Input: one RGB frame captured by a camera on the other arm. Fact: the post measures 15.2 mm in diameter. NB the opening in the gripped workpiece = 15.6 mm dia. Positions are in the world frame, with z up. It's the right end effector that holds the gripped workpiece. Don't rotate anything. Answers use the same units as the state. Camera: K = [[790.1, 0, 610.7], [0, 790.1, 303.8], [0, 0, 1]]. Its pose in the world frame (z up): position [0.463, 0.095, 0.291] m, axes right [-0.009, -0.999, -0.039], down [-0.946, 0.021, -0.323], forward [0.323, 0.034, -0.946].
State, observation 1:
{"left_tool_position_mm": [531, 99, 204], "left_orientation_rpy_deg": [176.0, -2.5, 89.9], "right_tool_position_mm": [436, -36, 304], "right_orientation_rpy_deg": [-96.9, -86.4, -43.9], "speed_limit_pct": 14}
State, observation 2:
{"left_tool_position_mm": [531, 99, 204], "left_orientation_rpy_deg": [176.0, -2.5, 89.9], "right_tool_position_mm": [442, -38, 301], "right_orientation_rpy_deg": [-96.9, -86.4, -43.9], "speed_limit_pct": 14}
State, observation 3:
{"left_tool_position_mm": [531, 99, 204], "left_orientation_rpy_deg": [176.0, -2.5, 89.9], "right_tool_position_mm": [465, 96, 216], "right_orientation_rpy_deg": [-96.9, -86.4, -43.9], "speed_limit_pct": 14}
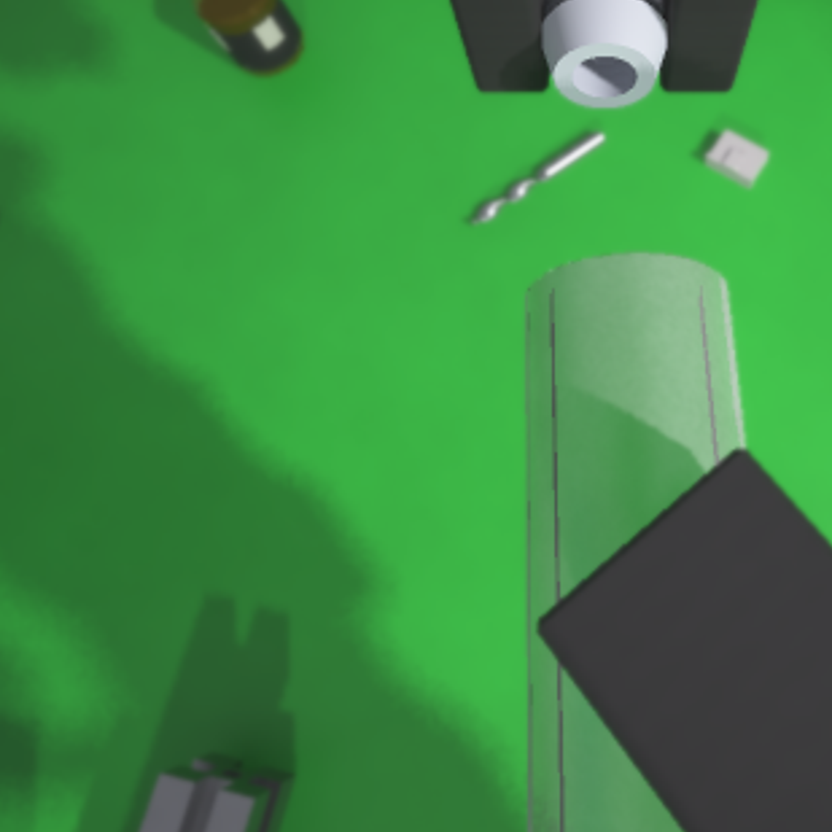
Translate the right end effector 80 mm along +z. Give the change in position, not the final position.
[0, 0, 80]
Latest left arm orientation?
[176.0, -2.5, 89.9]
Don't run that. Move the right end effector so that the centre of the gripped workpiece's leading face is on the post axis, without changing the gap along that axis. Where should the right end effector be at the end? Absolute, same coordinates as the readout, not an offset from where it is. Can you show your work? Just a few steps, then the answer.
Now at [465, 96, 216]
Move by [0, 2, 0]
x: 465 + 0 = 465
y: 96 + 2 = 98
z: 216 + 0 = 216
Answer: [465, 98, 216]
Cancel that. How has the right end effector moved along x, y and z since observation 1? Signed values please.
[29, 132, -88]
